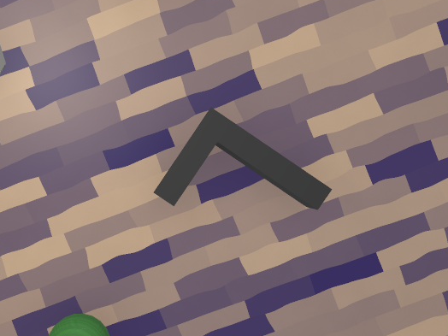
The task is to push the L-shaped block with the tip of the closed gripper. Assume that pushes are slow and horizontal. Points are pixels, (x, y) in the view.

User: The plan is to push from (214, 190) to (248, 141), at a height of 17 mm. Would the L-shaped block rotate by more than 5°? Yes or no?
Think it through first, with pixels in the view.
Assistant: In the view, it goes mostly up.
The center of mass is at (234, 162).
The push's line passes through the center of mass.
Pushing up, through the center of mass, slides it with almost no turn.
Answer: No
